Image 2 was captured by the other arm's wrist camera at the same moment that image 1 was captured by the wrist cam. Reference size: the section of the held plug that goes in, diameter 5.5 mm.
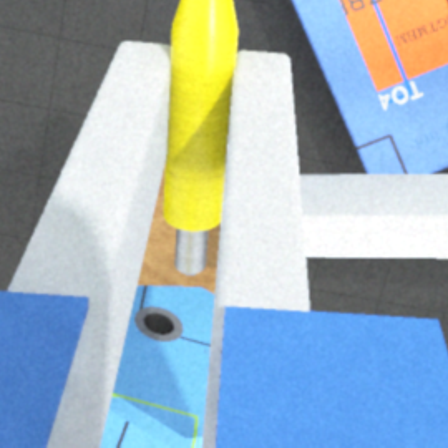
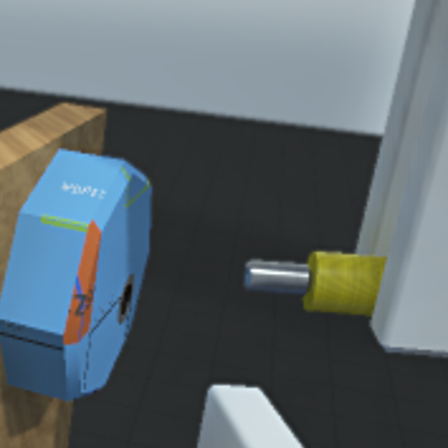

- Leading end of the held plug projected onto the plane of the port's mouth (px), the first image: [155, 358]
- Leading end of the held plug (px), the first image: [189, 267]
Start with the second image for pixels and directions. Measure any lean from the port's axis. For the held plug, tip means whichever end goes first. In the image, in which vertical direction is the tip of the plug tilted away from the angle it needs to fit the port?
Down
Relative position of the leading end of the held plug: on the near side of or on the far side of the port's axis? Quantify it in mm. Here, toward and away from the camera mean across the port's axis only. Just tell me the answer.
Near side, 4.2 mm
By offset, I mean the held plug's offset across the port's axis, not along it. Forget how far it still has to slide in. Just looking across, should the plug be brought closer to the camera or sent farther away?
farther away
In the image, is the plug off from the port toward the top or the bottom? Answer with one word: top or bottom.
top
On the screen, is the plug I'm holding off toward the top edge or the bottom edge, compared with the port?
top
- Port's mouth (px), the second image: [126, 299]
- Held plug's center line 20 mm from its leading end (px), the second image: [364, 285]
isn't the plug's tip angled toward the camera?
yes
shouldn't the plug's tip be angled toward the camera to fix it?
no
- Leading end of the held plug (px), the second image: [244, 275]
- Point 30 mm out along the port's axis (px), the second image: [288, 336]
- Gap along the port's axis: 20.4 mm
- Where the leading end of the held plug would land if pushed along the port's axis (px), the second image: [132, 251]
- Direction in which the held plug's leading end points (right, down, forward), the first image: [-0.09, 0.93, 0.36]
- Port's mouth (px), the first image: [159, 323]
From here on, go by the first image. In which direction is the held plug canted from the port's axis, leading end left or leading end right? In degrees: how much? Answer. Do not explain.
Right, 14.2 deg
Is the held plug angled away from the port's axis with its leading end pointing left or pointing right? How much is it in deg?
Right, 14.2 deg
